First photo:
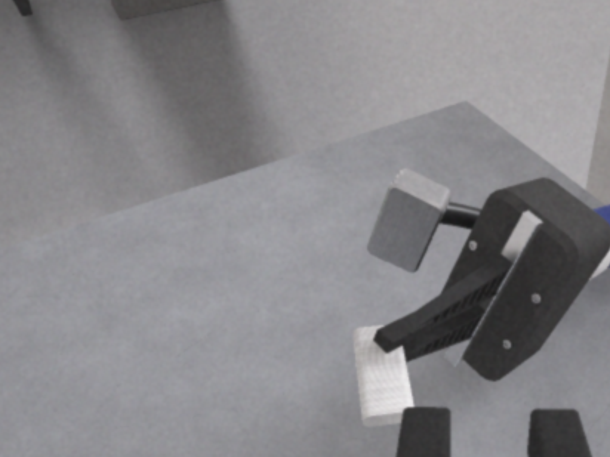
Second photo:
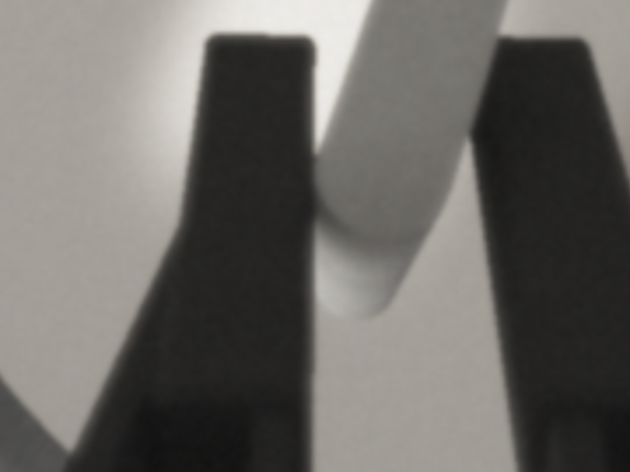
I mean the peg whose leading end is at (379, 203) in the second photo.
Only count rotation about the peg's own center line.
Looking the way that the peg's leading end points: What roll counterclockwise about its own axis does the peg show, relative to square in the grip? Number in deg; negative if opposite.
-18
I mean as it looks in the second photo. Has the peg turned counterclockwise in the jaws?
No
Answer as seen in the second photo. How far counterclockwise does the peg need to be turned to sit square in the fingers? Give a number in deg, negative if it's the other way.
18
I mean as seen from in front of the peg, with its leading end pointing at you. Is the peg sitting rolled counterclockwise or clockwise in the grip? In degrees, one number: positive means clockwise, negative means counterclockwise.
-18
